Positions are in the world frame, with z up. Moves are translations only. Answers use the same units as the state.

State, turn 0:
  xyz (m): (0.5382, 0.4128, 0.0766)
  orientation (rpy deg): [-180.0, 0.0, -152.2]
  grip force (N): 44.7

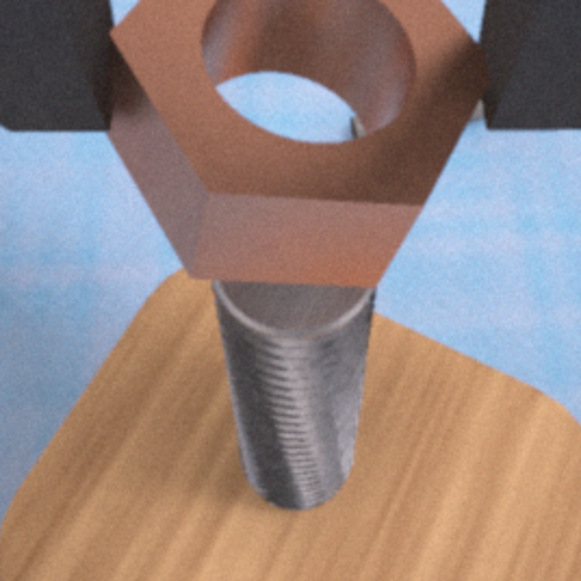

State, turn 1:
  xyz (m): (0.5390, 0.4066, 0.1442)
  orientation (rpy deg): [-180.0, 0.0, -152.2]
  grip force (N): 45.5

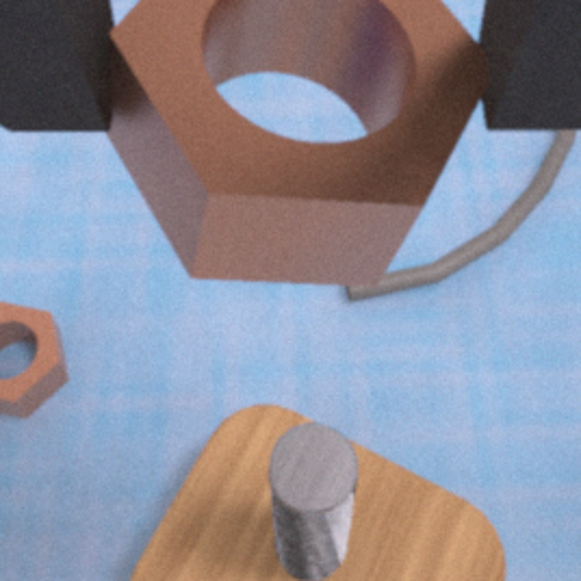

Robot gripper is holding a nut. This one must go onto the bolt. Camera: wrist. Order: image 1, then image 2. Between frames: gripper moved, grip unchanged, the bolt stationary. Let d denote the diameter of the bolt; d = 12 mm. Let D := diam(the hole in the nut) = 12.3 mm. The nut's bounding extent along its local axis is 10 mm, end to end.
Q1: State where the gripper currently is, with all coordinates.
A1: (0.5390, 0.4066, 0.1442)

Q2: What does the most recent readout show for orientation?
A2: [-180.0, 0.0, -152.2]

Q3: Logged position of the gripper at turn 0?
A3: (0.5382, 0.4128, 0.0766)

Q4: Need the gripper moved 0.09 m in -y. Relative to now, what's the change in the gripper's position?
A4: (0.0000, -0.0900, 0.0000)
